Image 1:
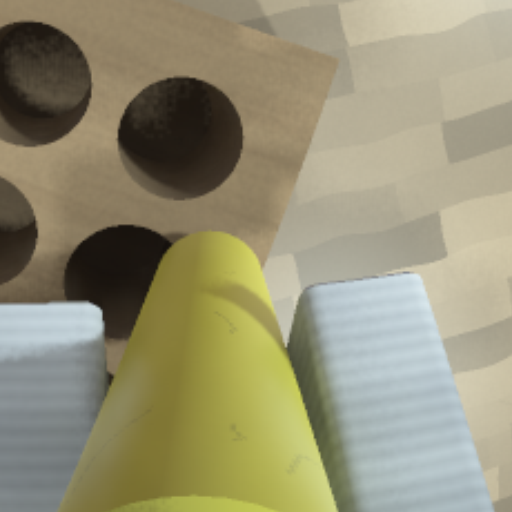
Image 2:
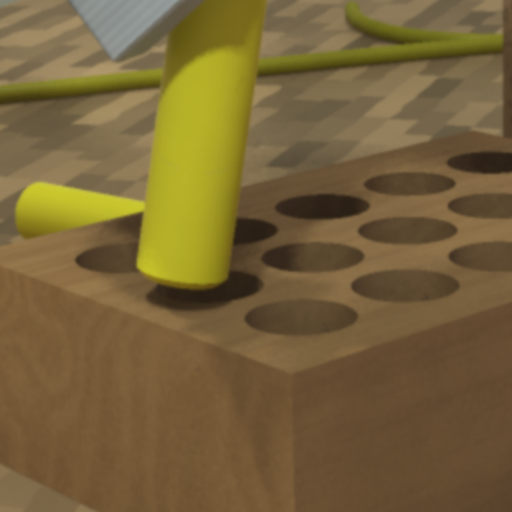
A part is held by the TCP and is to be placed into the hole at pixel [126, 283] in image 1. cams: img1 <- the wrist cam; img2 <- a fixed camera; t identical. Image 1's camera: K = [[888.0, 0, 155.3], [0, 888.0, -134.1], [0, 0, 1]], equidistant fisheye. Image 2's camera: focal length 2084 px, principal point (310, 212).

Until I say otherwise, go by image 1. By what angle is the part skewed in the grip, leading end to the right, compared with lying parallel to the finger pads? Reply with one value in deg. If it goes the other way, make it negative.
7

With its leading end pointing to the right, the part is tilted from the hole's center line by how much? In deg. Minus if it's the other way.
6

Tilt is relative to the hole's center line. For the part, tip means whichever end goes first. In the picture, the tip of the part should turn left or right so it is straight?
left

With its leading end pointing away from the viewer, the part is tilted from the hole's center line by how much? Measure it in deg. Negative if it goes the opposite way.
9

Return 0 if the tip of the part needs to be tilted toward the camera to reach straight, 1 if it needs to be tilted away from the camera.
0

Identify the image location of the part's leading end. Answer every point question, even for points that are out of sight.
(209, 280)

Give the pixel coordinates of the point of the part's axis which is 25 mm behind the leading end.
(207, 323)

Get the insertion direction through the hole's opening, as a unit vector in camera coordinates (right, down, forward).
[-0.07, 0.17, 0.98]

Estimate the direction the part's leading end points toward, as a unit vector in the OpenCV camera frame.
[0.07, 0.28, 0.96]

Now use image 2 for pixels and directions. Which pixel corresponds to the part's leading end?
(181, 278)

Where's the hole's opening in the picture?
(209, 285)

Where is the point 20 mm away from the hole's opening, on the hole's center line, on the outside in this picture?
(205, 158)

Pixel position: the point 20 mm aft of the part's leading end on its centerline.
(199, 146)

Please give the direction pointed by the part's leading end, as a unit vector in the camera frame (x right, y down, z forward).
[-0.15, 0.97, 0.21]

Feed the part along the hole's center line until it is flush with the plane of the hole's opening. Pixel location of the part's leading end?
(182, 307)

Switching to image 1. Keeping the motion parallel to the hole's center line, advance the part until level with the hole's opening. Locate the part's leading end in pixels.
(205, 271)

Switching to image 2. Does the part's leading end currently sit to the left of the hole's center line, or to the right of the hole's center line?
left

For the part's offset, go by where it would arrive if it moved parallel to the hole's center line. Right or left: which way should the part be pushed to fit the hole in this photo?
It should be pushed to the right.

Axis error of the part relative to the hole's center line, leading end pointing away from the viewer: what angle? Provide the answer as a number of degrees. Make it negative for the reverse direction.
-3

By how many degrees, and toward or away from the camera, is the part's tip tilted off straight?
3 degrees, toward the camera.
